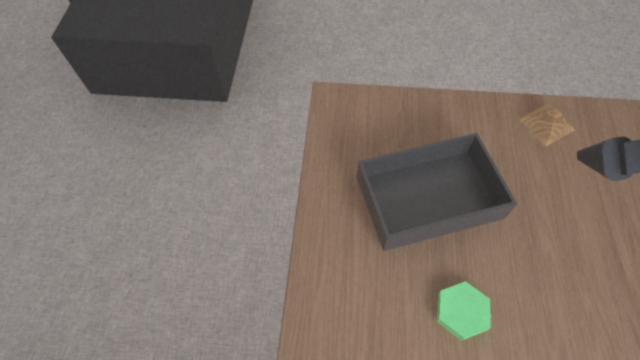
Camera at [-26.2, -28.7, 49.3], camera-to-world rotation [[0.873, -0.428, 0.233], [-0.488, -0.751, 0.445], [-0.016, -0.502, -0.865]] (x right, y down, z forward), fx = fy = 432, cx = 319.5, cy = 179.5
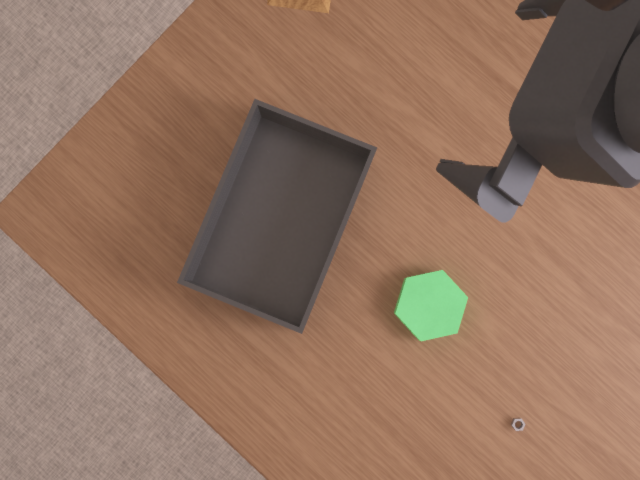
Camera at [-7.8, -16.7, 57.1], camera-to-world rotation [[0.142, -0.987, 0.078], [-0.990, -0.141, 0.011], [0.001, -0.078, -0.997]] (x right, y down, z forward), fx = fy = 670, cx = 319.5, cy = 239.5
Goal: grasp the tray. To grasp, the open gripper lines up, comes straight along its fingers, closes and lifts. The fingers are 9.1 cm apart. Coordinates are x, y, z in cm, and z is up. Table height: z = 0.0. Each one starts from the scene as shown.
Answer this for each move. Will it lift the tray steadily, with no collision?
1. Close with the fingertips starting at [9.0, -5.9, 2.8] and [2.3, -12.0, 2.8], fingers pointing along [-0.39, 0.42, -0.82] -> No.
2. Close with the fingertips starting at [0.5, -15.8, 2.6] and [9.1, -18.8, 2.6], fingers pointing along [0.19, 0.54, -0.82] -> Yes.
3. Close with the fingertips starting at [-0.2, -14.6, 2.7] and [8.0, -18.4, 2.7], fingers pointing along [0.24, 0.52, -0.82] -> Yes.
